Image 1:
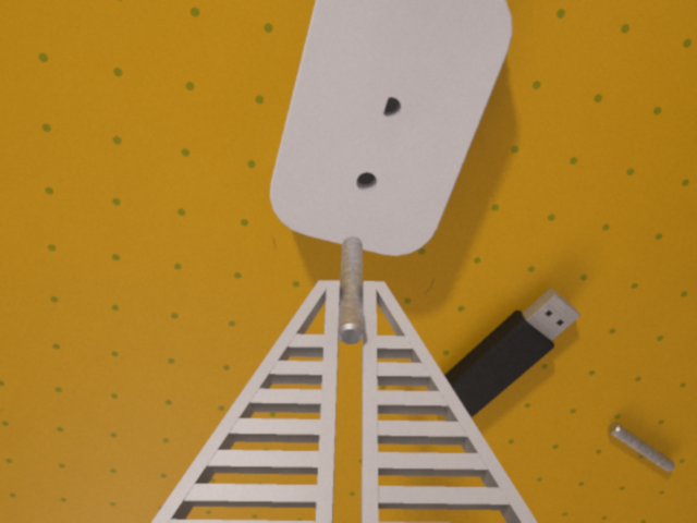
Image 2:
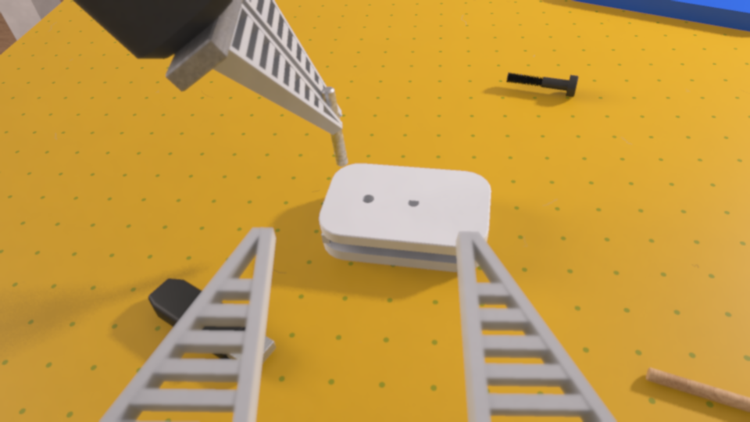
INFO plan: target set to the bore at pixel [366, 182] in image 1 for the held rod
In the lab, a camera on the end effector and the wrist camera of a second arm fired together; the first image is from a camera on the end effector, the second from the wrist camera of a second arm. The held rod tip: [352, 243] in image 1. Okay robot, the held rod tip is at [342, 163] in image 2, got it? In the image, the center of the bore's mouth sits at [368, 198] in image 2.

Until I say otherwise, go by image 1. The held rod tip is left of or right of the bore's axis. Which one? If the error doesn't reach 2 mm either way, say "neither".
left
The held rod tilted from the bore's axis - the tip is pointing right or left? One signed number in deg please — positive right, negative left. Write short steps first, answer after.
Tip at [352, 243]
30 mm back along its center line: [350, 324]
If it were straight, that would be at [359, 317]
The difference has a component of 10.1 px left
At about 5.56 px/mm, that's 10.1 / 5.56 = 1.8 mm
Its back end leans asin(1.8 / 30) = 3° that way, so its tip points right
So: 3
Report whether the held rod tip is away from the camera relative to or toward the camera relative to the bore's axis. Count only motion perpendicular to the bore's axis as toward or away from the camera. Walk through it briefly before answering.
Image 1: tip at [352, 243], bore at [366, 182]
Image 2: tip at [342, 163], bore at [368, 198]
Let g be the gap along the axis, d the offset away from image 1's camera, and s the offset to the right in image 1
s ≈ -5.4 mm
In image 1 it looks 12.9 mm out along the axis: 0.35 g + 0.94 d + 0.05 s = 12.9
In image 2 it looks 14.7 mm out along the axis: 0.73 g - 0.11 d - 0.68 s = 14.7
Solving: g = 16.3 mm, d = 7.9 mm
So: away
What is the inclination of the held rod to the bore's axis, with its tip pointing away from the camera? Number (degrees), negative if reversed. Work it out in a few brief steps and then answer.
If it were straight, the held rod would be seen about 26° from end-on
It's seen about 29° from end-on
Its back end leans 29 - 26 = 3° away from the camera, so its tip points toward the camera
So: -3
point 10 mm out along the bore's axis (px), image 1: [369, 197]
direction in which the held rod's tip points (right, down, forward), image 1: [0.00, -0.51, 0.86]
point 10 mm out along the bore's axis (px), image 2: [366, 180]
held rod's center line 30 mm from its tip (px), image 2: [329, 97]
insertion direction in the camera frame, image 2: [0.06, 0.71, 0.70]
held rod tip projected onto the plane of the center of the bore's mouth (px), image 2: [346, 194]
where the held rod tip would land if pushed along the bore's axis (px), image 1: [349, 215]
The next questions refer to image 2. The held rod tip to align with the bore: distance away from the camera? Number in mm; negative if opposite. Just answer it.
-4.3
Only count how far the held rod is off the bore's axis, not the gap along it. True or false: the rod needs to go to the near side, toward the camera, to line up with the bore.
True
